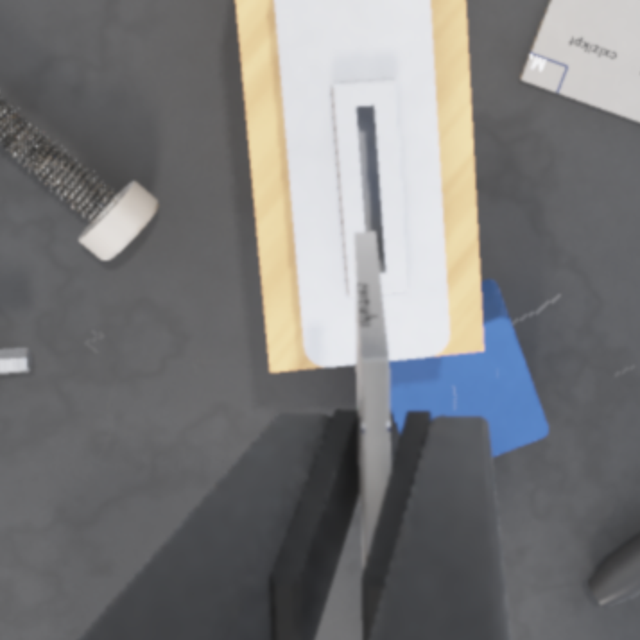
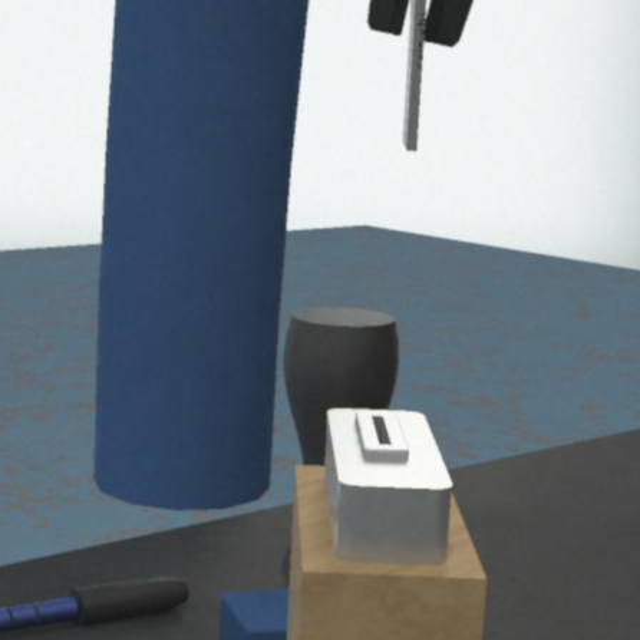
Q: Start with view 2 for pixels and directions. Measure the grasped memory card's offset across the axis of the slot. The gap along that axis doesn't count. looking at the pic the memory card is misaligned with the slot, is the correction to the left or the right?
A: to the left
